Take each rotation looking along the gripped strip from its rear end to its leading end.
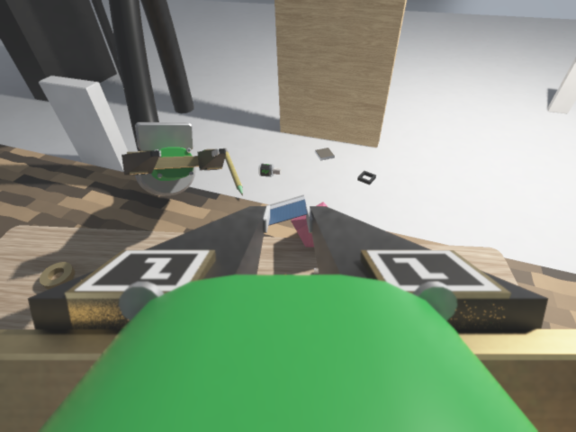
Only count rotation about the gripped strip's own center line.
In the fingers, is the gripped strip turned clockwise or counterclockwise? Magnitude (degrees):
17° counterclockwise
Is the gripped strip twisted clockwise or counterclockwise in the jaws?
counterclockwise
